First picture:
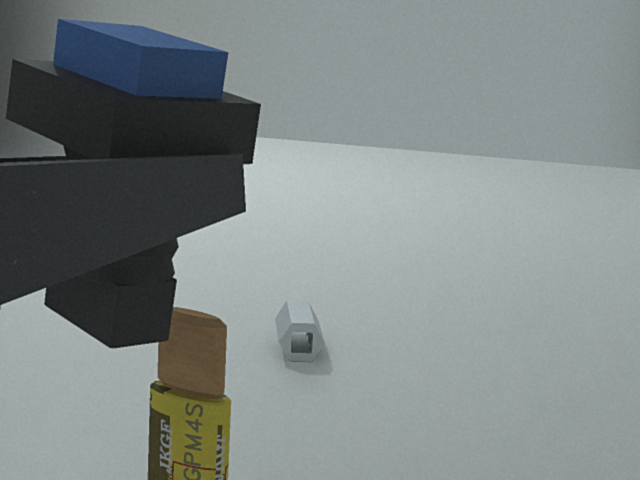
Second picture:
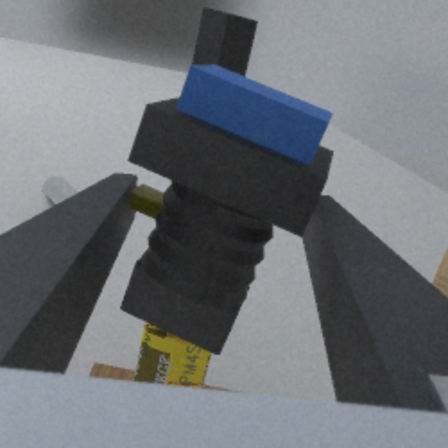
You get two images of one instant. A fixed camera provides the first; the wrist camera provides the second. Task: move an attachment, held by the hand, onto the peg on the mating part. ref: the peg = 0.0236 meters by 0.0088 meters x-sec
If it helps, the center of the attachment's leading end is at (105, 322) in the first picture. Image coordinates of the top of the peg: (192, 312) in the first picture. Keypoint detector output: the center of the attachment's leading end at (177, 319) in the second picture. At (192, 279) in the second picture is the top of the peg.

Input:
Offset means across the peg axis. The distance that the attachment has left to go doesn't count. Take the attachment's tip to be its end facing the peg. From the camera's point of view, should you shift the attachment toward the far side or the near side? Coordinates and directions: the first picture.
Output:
The far side
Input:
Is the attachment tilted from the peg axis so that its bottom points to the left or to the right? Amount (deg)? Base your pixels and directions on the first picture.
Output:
Left, 6°
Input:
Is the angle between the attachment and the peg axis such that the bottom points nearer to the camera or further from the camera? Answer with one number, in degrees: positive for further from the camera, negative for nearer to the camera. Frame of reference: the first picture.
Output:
5
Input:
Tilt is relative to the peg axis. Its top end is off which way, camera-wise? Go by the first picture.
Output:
Toward the camera.
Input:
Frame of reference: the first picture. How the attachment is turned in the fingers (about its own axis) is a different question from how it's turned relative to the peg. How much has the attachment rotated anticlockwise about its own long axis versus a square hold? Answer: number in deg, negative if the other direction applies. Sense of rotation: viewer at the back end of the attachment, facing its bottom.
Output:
-12
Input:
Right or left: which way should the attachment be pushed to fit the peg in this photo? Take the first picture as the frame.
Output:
It should be pushed to the right.
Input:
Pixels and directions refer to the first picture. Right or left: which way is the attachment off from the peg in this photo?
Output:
It's off to the left.
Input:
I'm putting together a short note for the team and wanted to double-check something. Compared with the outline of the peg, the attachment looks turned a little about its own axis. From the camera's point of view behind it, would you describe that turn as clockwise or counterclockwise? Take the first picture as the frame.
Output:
Clockwise
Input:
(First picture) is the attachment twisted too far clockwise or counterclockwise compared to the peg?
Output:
clockwise
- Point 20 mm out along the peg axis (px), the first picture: (195, 242)
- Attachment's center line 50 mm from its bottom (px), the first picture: (129, 131)
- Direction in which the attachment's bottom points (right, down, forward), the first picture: [-0.17, 0.95, 0.25]
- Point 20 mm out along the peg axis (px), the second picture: (203, 230)
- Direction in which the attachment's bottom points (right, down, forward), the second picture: [-0.35, 0.88, 0.33]
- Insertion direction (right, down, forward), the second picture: [-0.22, 0.91, 0.35]
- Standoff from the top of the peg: 2.9 mm
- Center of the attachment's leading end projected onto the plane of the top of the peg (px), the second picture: (175, 326)
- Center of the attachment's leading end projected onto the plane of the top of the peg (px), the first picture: (105, 333)
